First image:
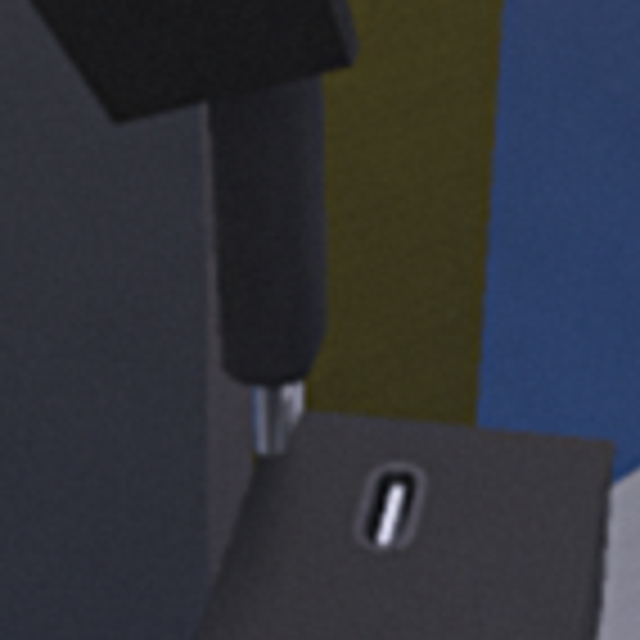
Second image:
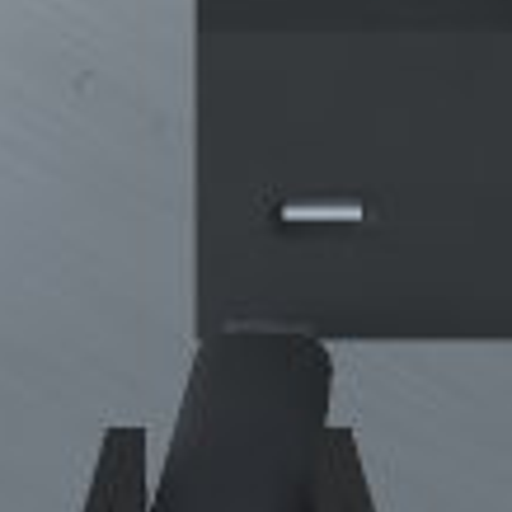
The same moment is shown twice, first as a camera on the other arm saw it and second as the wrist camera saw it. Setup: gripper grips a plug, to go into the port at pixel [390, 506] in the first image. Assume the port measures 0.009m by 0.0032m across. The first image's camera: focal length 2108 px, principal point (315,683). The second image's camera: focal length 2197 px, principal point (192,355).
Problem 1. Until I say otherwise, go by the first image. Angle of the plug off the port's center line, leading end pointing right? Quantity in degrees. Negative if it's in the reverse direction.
-1
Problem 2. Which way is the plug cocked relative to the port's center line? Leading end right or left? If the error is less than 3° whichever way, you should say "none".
none
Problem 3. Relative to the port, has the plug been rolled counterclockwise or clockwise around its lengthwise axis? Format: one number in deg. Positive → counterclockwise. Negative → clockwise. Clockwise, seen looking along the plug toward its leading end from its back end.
0
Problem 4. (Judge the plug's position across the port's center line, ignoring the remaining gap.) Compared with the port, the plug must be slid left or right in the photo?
Right
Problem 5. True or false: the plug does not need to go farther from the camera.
True
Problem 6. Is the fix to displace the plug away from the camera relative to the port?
No
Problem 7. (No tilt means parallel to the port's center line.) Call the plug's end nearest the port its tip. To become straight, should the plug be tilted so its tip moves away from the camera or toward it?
It should be tilted so its tip moves away from the camera.
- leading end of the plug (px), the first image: (278,429)
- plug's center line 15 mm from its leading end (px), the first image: (272,256)
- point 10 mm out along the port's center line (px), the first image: (388,403)
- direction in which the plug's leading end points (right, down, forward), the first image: [0.02, 0.77, 0.63]
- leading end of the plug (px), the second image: (270,334)
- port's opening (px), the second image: (322,216)
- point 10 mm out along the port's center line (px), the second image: (327,259)
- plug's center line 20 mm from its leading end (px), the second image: (249,436)
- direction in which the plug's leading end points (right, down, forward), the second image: [0.12, -0.41, 0.91]
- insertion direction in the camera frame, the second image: [0.01, -0.41, 0.91]
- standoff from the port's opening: 3.0 mm
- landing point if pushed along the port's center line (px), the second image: (270,321)
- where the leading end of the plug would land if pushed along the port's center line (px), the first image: (280,458)
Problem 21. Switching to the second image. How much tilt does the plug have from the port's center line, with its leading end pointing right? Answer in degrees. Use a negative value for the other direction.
6
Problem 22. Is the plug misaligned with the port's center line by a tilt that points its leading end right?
yes
